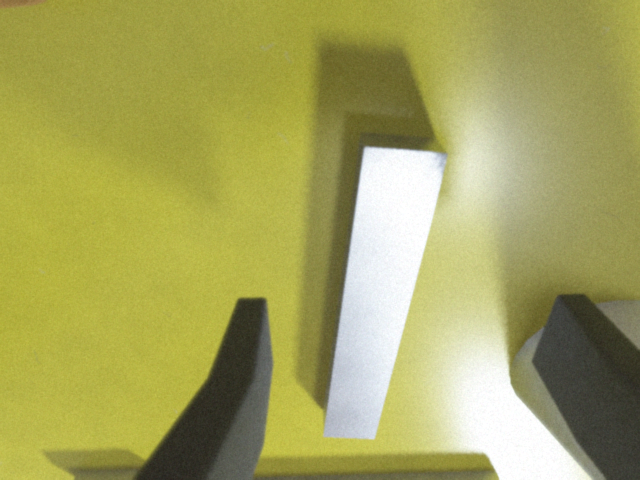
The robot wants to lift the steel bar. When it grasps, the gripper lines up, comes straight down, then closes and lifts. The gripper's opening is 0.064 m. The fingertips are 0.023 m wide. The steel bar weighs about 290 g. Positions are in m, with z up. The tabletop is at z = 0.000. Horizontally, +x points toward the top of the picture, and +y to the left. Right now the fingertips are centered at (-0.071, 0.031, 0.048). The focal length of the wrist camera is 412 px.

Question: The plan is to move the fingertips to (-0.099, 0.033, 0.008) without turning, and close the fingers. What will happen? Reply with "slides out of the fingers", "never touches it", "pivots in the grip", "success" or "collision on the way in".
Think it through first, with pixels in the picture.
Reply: Open fingertips: (281, 308) and (462, 306)
Their height above the table: 0.008 m
Way in: clear.
The fingers overlap it by 0.005 m from their tips.
Width at the pads: 0.023 m
Once gripped, the pads press on it head-on.
Weight: about 290 g
Center of mass: (368, 316), 0.006 m horizontally from the middle of where it's gripped
The pads can hold that.
Answer: success

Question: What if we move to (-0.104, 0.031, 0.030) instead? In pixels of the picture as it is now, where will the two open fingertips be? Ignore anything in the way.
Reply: (282, 367) and (486, 365)

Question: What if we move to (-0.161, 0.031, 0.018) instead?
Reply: (291, 439) and (446, 437)
